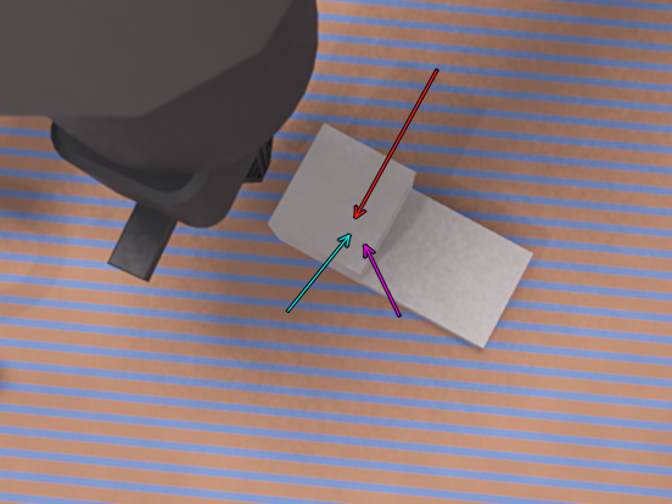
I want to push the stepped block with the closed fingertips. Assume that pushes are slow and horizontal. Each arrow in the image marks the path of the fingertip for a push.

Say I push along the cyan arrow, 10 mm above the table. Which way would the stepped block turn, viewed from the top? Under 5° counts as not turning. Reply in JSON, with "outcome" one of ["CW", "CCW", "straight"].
{"outcome": "CW"}
